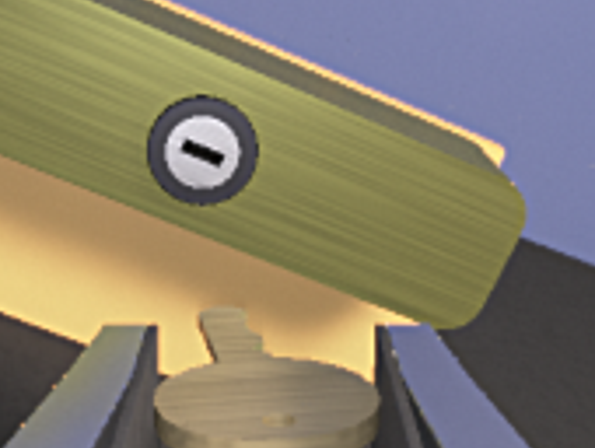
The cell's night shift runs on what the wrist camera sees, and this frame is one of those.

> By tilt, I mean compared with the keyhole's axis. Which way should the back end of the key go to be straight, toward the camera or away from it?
Away from the camera, by 5°.

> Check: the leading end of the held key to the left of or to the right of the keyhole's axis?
Right

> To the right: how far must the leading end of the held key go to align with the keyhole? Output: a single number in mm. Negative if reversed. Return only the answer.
-4

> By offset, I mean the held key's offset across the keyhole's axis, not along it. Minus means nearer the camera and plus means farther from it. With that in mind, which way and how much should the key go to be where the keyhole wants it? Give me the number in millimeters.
-14 mm

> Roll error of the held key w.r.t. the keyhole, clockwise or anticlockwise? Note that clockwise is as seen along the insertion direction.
Anticlockwise

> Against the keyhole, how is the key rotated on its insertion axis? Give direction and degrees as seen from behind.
Anticlockwise 24°

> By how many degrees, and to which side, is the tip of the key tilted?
8° to the left

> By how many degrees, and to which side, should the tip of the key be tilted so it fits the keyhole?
8° to the right
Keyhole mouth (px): (202, 152)
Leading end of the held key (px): (220, 313)
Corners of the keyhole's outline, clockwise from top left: (185, 137), (225, 154), (219, 167), (179, 150)
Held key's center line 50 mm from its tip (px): (281, 438)
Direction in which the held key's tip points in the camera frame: [-0.18, -0.25, 0.95]
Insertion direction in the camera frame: [-0.04, -0.33, 0.94]
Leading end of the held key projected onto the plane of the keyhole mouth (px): (219, 226)
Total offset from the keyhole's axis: 15 mm
